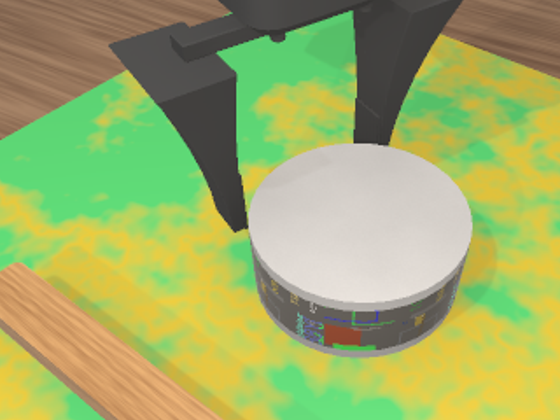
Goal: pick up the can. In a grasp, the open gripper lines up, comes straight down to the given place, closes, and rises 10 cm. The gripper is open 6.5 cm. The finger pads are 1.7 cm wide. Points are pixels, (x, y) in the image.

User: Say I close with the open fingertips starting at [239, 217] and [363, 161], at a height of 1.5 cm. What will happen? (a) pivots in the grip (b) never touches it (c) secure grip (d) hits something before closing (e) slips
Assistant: e
